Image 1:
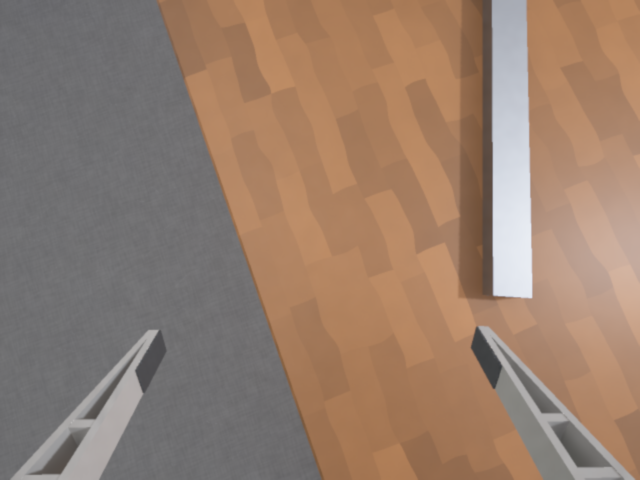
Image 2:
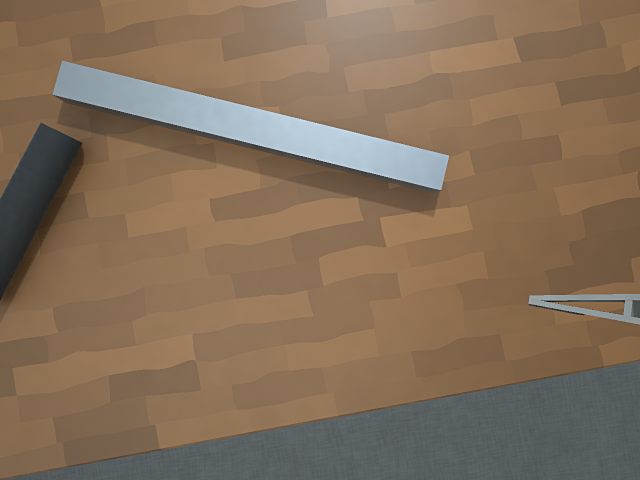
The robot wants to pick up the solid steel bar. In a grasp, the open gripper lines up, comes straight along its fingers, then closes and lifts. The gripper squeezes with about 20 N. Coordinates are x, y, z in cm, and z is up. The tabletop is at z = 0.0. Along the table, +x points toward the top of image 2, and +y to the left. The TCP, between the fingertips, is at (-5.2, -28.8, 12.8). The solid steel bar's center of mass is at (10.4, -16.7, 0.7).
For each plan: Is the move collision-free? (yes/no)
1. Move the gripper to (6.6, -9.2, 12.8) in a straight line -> yes
